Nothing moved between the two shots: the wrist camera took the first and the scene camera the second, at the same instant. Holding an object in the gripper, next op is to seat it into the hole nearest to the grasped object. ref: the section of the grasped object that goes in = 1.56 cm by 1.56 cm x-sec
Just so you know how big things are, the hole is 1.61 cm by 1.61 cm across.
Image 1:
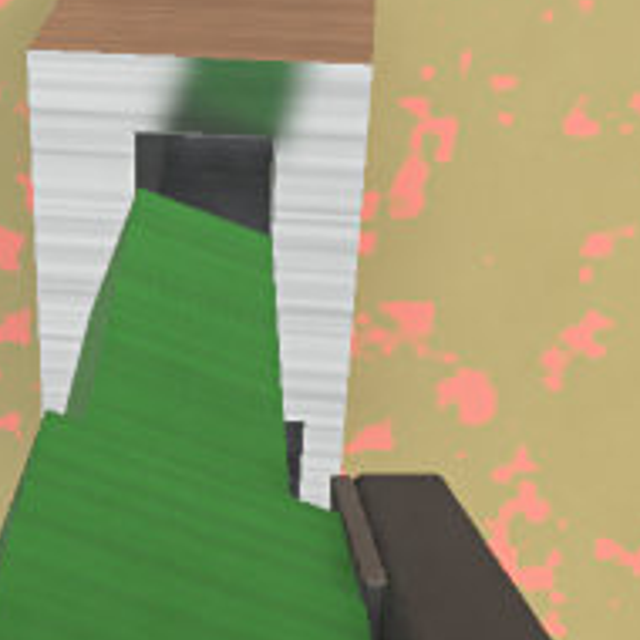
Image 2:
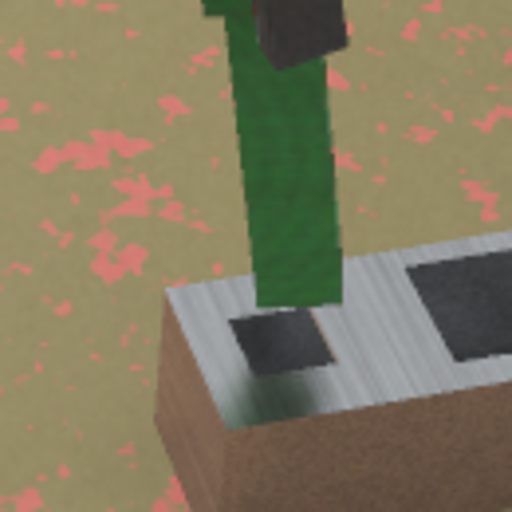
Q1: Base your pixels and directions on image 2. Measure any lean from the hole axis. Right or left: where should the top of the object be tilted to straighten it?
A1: right

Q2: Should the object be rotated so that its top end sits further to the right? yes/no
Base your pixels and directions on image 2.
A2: yes

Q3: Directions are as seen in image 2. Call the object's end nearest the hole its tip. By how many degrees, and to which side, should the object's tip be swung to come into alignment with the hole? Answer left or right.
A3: 10 degrees, left

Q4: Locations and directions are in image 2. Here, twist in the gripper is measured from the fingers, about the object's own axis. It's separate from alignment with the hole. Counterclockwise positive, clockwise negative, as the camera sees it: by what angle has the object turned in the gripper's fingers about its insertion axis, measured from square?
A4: -20°

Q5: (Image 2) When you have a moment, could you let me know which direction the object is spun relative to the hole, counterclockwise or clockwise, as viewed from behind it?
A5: Clockwise

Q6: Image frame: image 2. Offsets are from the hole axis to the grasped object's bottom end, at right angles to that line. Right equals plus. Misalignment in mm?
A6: 2 mm

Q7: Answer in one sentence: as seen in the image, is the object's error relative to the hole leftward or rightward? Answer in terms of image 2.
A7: Its error is rightward.

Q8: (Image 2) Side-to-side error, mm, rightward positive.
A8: 2 mm
